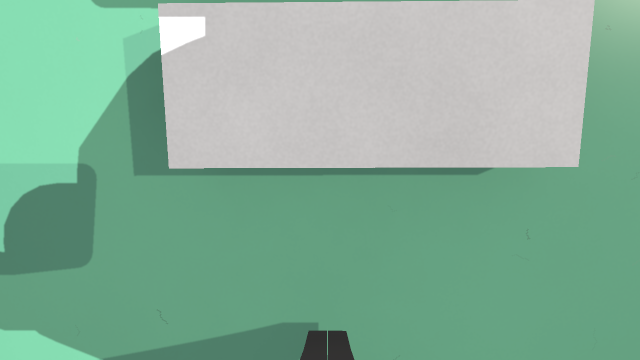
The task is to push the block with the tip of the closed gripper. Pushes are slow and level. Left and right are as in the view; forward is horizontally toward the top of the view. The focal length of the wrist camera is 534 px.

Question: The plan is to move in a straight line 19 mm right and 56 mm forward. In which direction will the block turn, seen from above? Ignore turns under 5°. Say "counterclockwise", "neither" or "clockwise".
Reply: counterclockwise
